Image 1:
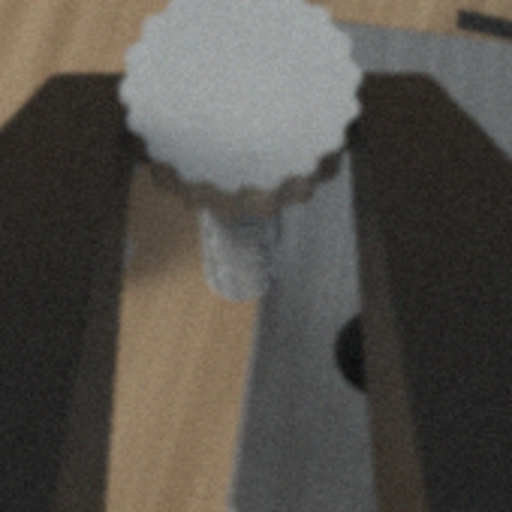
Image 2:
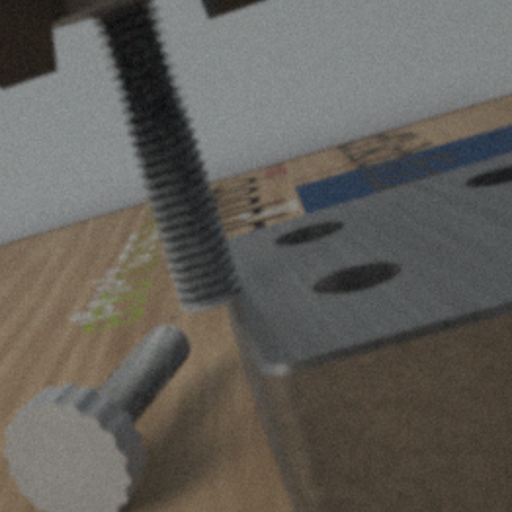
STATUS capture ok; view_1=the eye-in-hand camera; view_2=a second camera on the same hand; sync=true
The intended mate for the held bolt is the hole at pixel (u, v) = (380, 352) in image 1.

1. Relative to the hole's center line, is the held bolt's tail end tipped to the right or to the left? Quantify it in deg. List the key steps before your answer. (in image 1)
Tip at (241, 268)
30 mm back along its center line: (241, 146)
If it were straight, that would be at (241, 146)
The difference has a component of 0.0 px to the left
At about 11.44 px/mm, that's 0.0 / 11.44 = 0.0 mm
Its tail end leans asin(0.0 / 30) = 0° that way
Answer: 0°

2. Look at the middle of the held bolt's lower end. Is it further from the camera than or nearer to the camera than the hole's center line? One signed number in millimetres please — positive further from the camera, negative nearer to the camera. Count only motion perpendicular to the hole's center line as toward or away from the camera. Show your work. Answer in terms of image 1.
Image 1: tip at (241, 268), hole at (380, 352)
Image 2: tip at (211, 300), hole at (356, 277)
Let g be the gap along the axis, d the offset away from image 1's camera, and s the offset to the right in image 1
s ≈ -15.8 mm
In image 1 it looks 3.8 mm out along the axis: 0.31 g + 0.94 d + 0.17 s = 3.8
In image 2 it looks 1.4 mm out along the axis: 0.96 g + 0.28 d + 0.05 s = 1.4
Solving: g = 0.3 mm, d = 6.8 mm
Answer: 6.8

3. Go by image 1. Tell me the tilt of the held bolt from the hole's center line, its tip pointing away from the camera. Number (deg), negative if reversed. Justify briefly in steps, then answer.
Tip at (241, 268)
30 mm back along its center line: (241, 146)
If it were straight, that would be at (241, 146)
The difference has a component of 0.0 px further from the camera
At about 10.36 px/mm, that's 0.0 / 10.36 = 0.0 mm
Its tail end leans asin(0.0 / 30) = 0° that way
Answer: 0

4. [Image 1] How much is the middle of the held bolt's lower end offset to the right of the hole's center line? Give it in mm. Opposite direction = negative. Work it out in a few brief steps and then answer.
Tip at (241, 268), hole at (380, 352)
Gap along the axis ≈ 0.1 mm
Pushed straight in, it lands at (241, 268)
Its miss has a component of 149.7 px to the left
Scale that way ≈ 9.49 px/mm
Offset = 149.7 / 9.49 = 15.8 mm
Answer: -15.8
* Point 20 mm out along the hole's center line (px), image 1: (400, 287)
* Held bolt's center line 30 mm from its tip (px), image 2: (138, 56)
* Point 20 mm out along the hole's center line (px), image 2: (310, 101)
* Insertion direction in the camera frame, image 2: [0.31, 0.93, 0.21]
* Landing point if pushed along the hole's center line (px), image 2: (212, 301)

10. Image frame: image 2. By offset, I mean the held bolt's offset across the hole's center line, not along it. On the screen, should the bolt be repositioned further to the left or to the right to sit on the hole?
It should be repositioned further to the right.

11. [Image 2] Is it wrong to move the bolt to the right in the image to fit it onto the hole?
No
